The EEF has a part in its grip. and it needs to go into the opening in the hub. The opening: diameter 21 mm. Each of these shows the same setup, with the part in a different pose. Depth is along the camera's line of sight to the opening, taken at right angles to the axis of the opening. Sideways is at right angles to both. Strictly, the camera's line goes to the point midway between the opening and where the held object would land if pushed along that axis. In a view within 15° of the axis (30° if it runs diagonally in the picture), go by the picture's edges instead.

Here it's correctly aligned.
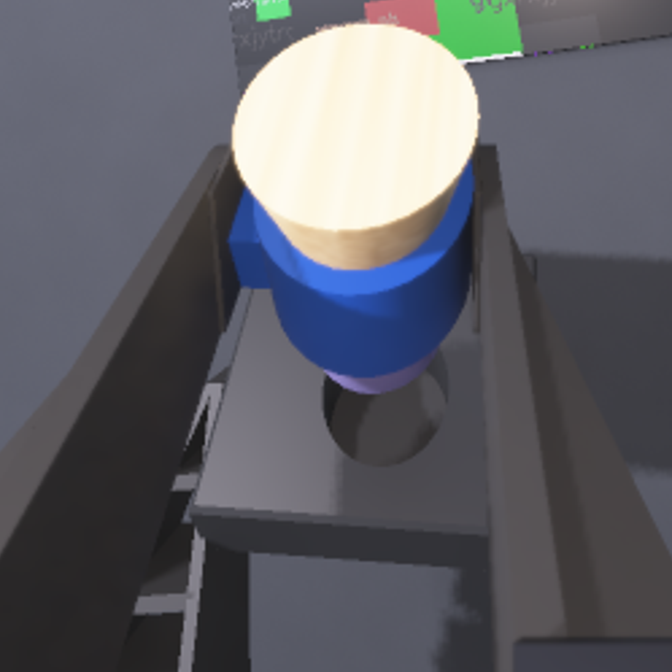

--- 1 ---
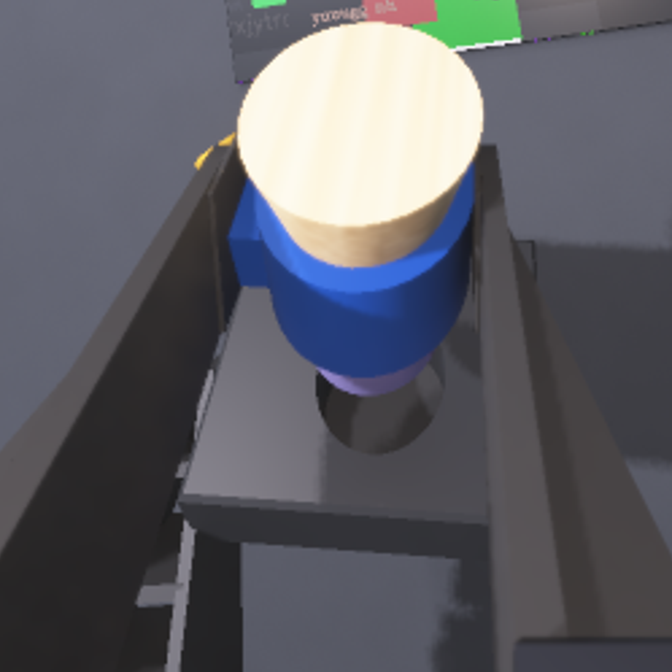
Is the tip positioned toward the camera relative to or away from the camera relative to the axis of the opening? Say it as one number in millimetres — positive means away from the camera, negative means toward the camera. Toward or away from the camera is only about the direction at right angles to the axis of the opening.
-0.1

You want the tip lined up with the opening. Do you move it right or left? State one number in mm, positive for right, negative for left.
0.1

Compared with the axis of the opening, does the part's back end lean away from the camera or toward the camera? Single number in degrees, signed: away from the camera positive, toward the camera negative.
1

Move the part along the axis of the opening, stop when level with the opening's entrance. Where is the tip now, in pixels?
[380, 374]

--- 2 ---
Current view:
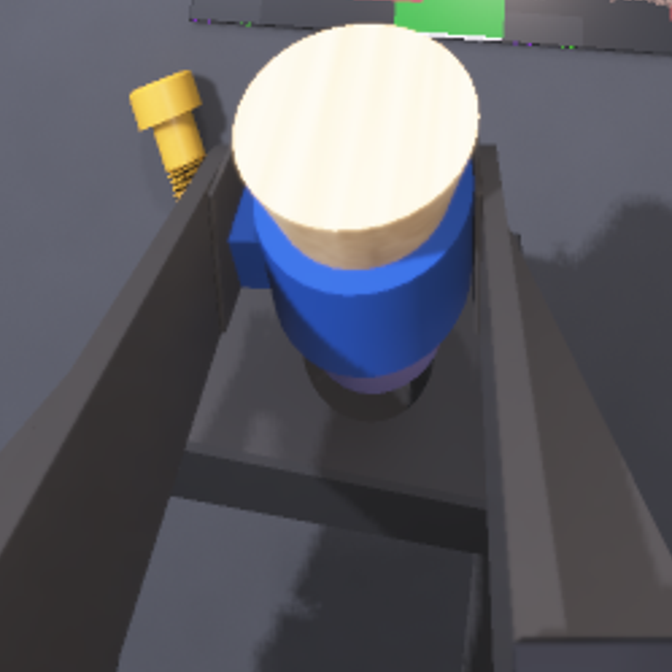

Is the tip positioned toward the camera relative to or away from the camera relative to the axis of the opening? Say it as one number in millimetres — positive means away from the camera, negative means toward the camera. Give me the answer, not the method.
-0.3

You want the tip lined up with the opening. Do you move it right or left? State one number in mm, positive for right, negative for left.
0.2

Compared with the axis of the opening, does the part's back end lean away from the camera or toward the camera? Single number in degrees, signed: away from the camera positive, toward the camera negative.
-8

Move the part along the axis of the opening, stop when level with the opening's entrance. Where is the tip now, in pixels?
[367, 340]

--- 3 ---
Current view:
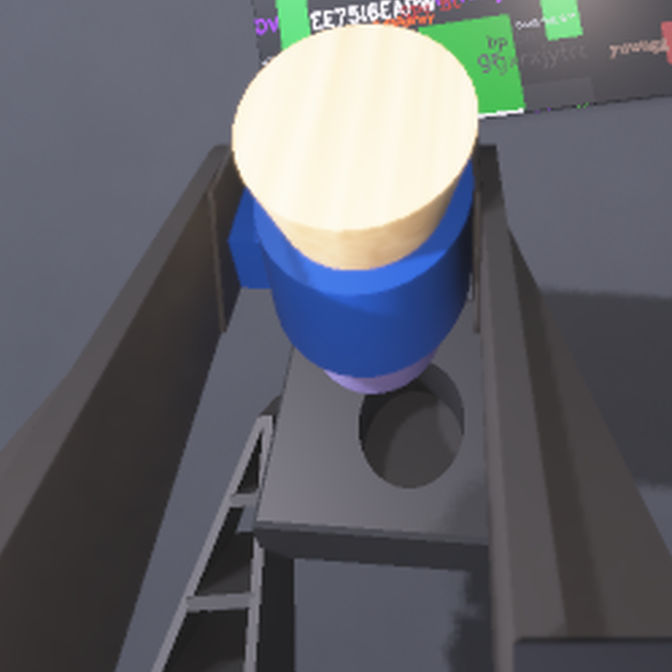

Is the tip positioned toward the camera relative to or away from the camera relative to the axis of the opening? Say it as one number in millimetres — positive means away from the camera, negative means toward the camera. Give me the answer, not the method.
-6.4

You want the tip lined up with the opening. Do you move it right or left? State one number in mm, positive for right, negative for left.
4.1

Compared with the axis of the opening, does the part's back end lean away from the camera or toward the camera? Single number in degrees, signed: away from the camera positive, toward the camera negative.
0

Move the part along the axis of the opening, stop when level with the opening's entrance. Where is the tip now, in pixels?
[394, 464]
